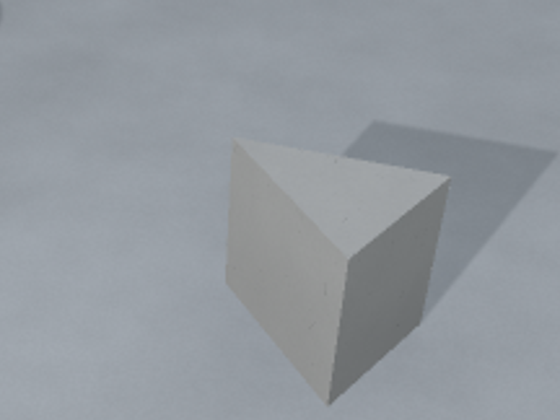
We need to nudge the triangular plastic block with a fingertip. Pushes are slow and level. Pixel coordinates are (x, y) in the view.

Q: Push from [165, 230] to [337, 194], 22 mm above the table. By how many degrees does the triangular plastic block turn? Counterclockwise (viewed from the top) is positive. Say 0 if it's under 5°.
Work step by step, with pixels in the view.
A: In the view, it goes mostly right.
The center of mass is at [332, 266]. Projected to the push's height, it's at [334, 250].
The push's line passes above the center of mass.
Pushing right, above the center of mass, turns it clockwise.
Answer: -74
